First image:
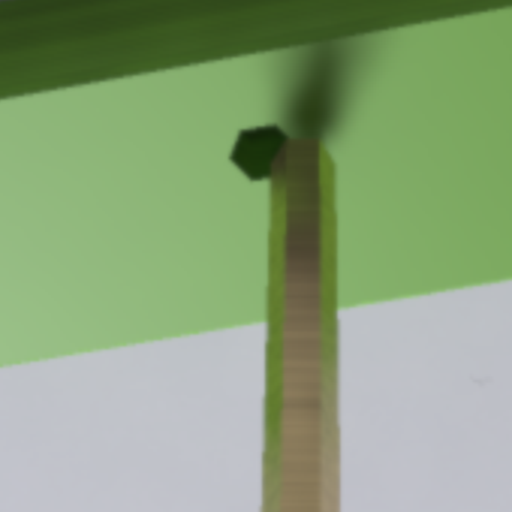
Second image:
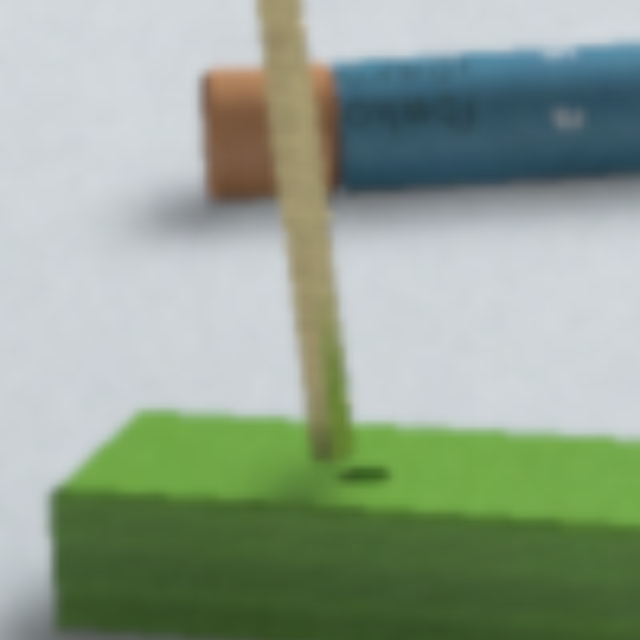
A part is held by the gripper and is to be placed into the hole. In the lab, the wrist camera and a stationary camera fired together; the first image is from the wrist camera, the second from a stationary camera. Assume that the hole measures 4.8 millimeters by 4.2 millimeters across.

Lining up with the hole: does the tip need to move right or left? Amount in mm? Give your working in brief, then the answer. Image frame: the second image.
Tip at (333, 452), hole at (364, 475)
Gap along the axis ≈ 1.7 mm
Pushed straight in, it lands at (334, 472)
Its miss has a component of 29.7 px left
Scale that way ≈ 12.15 px/mm
Offset = 29.7 / 12.15 = 2.4 mm
Answer: Right, 2.4 mm
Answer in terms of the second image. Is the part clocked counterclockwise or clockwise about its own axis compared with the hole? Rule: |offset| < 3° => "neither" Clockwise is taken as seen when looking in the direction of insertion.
Clockwise
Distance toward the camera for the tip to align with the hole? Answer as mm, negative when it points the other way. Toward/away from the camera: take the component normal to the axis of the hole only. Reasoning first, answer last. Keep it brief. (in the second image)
The second image: tip at (333, 452), hole at (364, 475)
The first image: tip at (303, 162), hole at (263, 153)
Let g be the gap along the axis, d the offset away from the second image's camera, and s the offset to the right in the second image
s ≈ -2.4 mm
In the second image it looks 2.0 mm out along the axis: 0.95 g + 0.31 d = 2.0
In the first image it looks 0.7 mm out along the axis: 0.54 g + 0.74 d + 0.4 s = 0.7
Solving: g = 1.8 mm, d = 0.9 mm
Answer: 0.9
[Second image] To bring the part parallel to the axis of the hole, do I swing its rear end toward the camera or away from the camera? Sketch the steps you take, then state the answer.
If it were straight, the part would be seen about 72° from end-on
It's seen about 64° from end-on
Its rear end leans 72 - 64 = 8° toward the camera, so its tip points away from the camera
Answer: Away
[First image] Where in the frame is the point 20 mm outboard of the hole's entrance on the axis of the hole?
(267, 327)
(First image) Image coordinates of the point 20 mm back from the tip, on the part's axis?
(302, 296)
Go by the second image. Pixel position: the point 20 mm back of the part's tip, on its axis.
(306, 231)
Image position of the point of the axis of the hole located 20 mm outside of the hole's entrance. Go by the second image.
(350, 240)
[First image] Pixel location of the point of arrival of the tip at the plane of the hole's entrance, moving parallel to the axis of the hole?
(302, 148)
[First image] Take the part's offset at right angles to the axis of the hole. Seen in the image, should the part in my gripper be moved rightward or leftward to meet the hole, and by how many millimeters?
Leftward, 2.6 mm
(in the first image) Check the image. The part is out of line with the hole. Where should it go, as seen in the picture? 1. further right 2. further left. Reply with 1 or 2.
2
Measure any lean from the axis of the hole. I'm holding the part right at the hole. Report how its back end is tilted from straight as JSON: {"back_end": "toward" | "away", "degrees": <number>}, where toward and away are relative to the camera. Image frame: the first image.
{"back_end": "toward", "degrees": 9}
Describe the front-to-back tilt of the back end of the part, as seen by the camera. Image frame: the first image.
Leaning toward the camera
